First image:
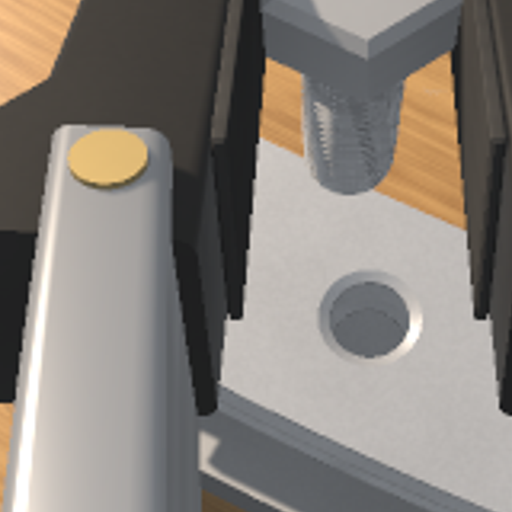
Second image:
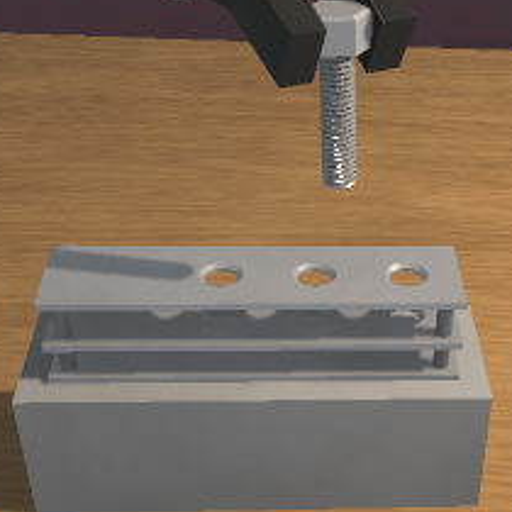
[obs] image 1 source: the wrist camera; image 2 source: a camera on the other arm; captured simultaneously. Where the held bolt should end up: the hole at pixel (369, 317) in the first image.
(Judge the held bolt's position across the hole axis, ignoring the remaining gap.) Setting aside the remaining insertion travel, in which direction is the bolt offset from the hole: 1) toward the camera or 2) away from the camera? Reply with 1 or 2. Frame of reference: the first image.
2
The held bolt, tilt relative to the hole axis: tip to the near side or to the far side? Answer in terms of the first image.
far side
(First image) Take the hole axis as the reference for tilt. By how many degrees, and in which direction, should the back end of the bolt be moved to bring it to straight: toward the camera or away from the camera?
2.2°, away from the camera
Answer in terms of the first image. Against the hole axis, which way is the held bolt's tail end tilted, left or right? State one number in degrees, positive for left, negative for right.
-1.1
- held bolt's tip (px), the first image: [348, 155]
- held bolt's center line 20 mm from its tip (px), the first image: [352, 86]
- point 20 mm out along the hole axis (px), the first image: [372, 276]
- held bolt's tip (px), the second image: [339, 182]
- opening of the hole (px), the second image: [314, 274]
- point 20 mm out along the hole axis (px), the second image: [314, 215]
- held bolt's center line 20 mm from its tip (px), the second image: [338, 113]
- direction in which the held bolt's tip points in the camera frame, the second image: [-0.01, 0.78, 0.62]
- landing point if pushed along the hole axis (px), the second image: [337, 287]
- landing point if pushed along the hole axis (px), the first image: [348, 248]
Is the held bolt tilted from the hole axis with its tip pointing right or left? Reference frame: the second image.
right
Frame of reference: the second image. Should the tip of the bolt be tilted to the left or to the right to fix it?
The tip should be tilted to the left.
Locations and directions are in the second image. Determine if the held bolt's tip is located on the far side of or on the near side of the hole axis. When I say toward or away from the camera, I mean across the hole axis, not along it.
near side
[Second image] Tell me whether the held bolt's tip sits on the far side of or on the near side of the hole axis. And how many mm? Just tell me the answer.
7 mm to the near side
